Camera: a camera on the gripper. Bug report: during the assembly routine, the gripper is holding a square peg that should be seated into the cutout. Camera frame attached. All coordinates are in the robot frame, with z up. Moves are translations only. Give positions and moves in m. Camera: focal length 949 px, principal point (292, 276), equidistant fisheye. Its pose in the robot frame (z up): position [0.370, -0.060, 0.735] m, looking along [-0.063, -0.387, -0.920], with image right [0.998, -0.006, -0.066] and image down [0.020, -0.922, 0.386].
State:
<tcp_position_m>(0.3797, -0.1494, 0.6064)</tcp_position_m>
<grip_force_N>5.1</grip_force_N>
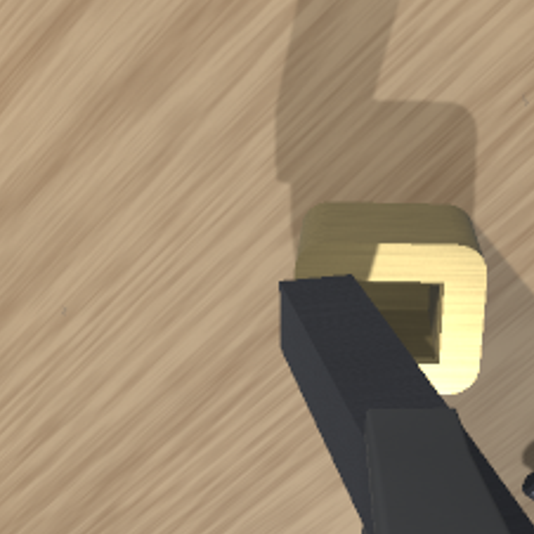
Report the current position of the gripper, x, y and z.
(0.3797, -0.1494, 0.6064)
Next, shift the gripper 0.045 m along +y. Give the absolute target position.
(0.3797, -0.1044, 0.6064)
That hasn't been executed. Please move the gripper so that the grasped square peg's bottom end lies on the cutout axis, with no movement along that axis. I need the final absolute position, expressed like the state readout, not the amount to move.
(0.3982, -0.1530, 0.6064)
